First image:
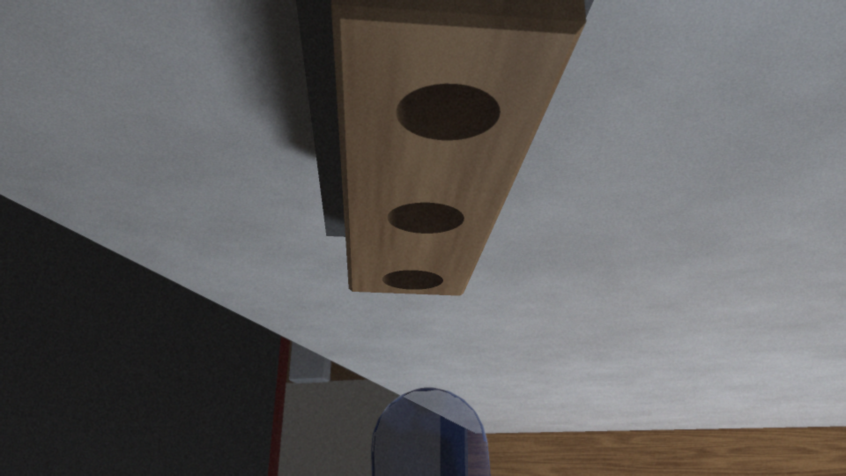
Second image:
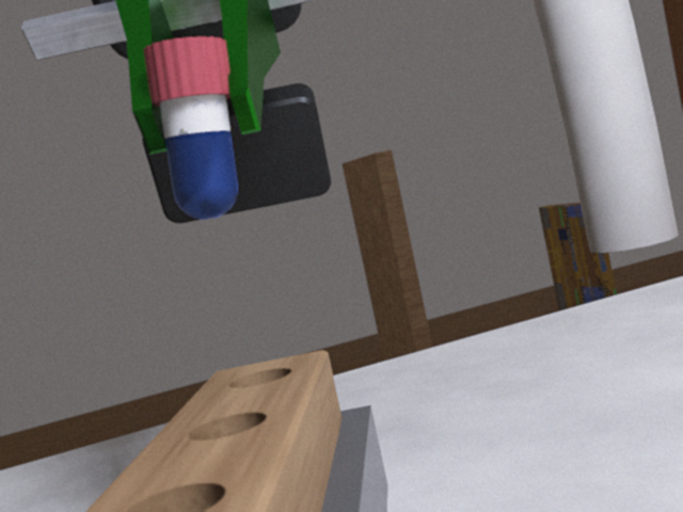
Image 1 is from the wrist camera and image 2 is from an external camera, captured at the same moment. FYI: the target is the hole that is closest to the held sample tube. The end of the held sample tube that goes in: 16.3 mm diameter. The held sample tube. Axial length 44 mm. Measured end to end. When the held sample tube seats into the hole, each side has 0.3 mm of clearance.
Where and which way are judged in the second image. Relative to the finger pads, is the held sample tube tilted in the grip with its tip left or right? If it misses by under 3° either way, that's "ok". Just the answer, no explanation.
Left
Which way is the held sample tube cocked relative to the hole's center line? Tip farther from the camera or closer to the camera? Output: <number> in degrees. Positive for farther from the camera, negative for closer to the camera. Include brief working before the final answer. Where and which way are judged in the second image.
If it were straight, the held sample tube would be seen about 90° from end-on
It's seen about 89° from end-on
Its back end leans 90 - 89 = 1° closer to the camera, so its tip points farther from the camera
=> 1
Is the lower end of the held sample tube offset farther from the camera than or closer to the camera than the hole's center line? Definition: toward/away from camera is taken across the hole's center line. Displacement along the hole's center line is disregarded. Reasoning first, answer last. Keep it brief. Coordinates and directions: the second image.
The second image: tip at (210, 219), hole at (260, 377)
The first image: tip at (425, 389), hole at (448, 114)
Let g be the gap along the axis, d the offset away from the second image's camera, and s the offset to the right in the second image
s ≈ -3.7 mm
In the second image it looks 41.7 mm out along the axis: 0.98 g + 0.2 d = 41.7
In the first image it looks 39.0 mm out along the axis: 0.84 g - 0.53 d - 0.06 s = 39.0
Solving: g = 43.4 mm, d = -4.3 mm
=> Closer
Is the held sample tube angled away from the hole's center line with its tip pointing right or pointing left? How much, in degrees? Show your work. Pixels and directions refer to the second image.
Tip at (210, 219)
30 mm back along its center line: (192, 100)
If it were straight, that would be at (183, 101)
The difference has a component of 9.5 px right
At about 4.04 px/mm, that's 9.5 / 4.04 = 2.4 mm
Its back end leans asin(2.4 / 30) = 5° that way, so its tip points left
=> Left, 5°
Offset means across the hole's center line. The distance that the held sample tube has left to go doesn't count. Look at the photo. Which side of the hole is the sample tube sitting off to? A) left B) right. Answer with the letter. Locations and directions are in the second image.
A
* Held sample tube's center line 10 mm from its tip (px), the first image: (430, 462)
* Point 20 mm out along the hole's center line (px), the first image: (448, 227)
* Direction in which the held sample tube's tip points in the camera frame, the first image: [-0.06, -0.92, 0.38]
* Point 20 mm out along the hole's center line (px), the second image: (243, 303)
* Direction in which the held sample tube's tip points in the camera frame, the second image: [0.13, 0.99, 0.07]
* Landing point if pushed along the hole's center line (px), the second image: (247, 384)
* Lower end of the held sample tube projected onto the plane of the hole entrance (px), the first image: (428, 128)
